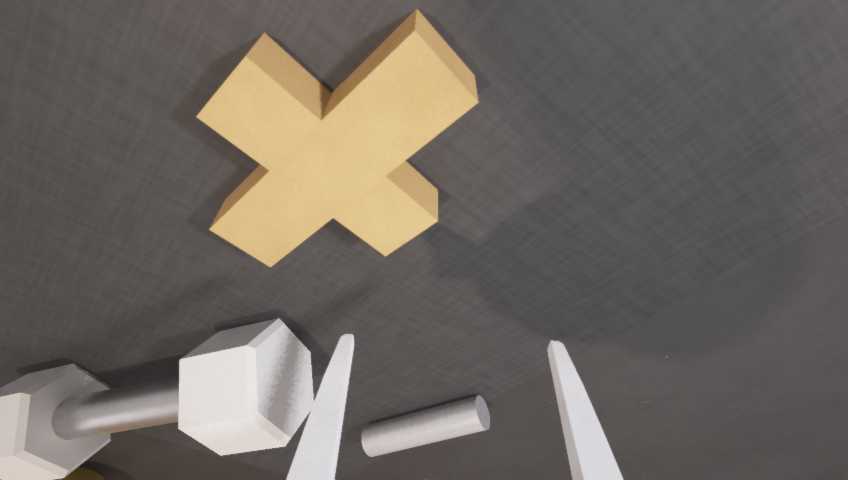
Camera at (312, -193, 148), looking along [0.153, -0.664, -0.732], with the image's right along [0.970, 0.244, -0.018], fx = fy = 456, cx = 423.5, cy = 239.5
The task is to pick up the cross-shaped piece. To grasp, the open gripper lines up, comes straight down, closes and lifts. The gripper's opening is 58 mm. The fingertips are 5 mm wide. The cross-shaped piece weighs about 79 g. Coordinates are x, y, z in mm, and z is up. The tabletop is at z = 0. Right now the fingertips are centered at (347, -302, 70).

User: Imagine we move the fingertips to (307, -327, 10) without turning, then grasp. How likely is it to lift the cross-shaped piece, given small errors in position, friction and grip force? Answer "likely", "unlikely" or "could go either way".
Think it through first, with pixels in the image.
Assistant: Open fingertips: (270, 236) and (409, 240)
Their height above the table: 10 mm
Way in: a finger hits the cross-shaped piece at (265, 255).
Answer: unlikely

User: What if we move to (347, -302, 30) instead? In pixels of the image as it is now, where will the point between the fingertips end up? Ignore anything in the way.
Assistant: (448, 248)

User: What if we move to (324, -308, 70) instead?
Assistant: (372, 341)

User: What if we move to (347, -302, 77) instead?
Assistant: (452, 364)

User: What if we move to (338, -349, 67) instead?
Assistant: (391, 403)

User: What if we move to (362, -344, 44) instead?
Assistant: (456, 352)

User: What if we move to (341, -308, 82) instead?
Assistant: (428, 386)
